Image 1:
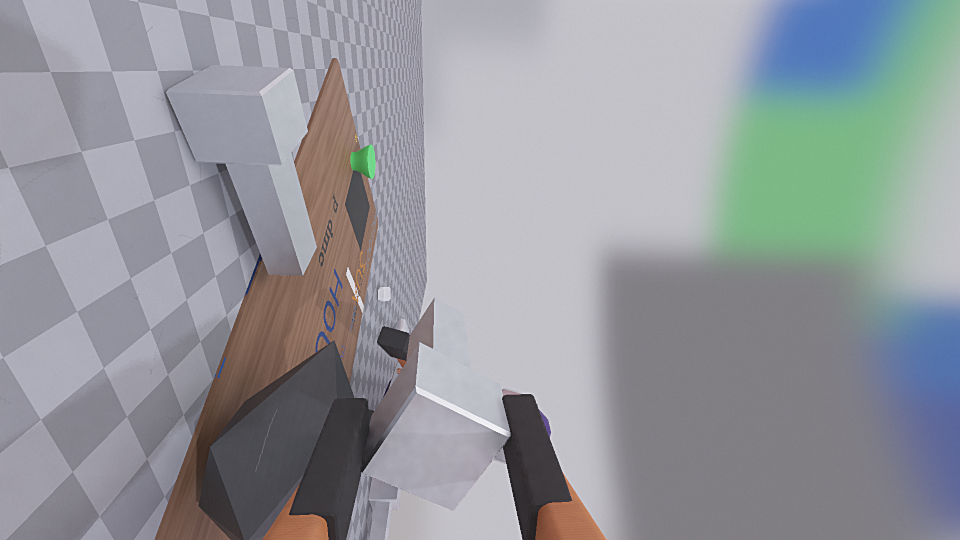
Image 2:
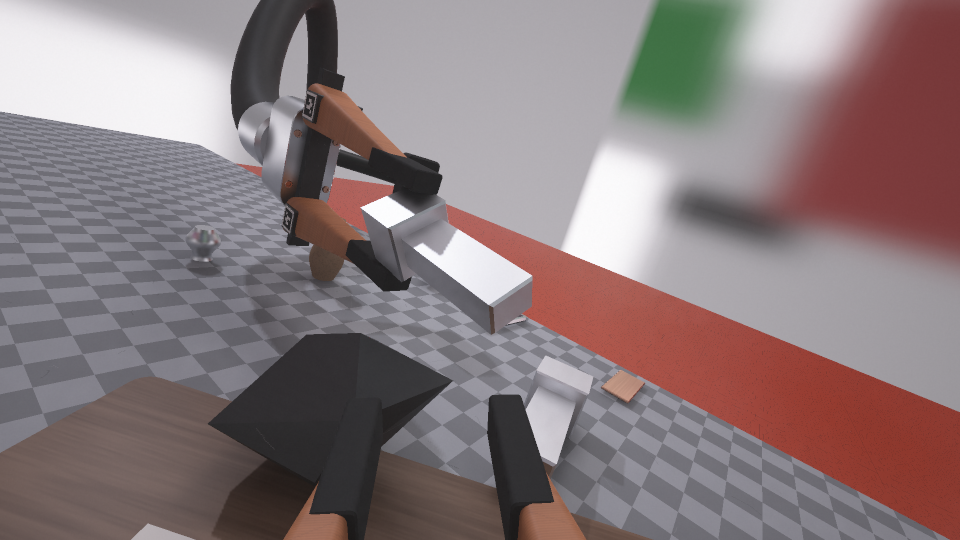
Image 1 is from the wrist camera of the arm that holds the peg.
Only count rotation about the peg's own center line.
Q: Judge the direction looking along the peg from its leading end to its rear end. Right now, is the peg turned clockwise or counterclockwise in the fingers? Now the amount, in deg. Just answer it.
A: counterclockwise, 30.8°
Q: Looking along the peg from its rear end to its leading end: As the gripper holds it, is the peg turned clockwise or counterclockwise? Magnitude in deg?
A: clockwise, 30.8°
